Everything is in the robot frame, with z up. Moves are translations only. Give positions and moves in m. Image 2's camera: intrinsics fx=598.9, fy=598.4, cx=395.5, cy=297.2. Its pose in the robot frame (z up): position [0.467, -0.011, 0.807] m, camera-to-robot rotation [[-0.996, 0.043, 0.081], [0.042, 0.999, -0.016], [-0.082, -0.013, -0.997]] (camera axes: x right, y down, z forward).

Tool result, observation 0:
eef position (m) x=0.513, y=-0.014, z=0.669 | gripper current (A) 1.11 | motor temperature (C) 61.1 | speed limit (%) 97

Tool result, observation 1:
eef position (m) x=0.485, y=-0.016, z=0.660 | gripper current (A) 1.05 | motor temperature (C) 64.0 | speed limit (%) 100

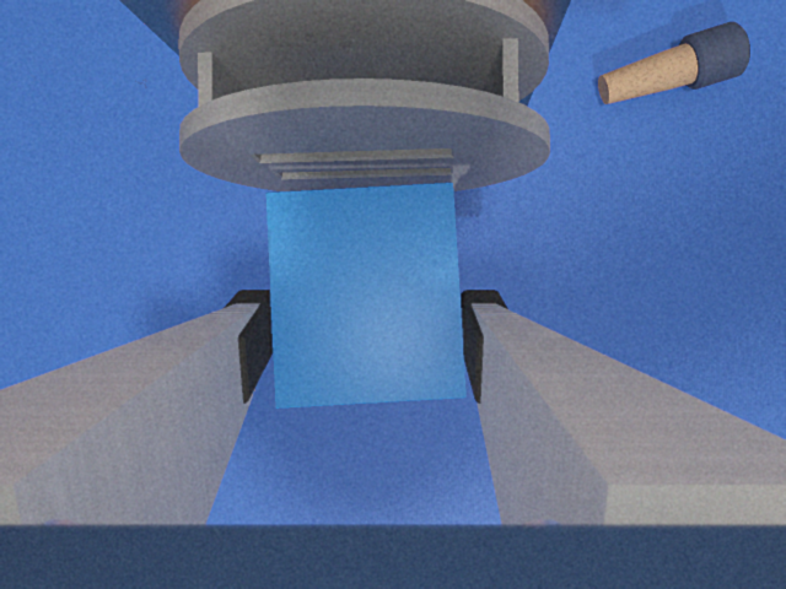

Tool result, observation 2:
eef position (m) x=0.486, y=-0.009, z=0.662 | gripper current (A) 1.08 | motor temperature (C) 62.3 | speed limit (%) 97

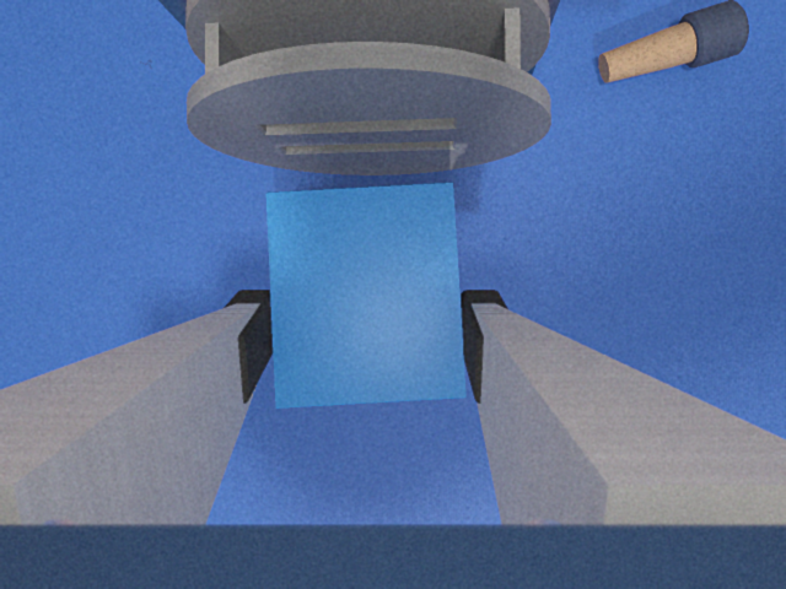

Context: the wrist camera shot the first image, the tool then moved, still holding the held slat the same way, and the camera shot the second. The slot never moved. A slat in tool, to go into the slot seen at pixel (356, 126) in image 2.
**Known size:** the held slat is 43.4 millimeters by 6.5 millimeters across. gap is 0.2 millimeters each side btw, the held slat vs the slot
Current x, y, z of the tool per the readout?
x=0.486, y=-0.009, z=0.662
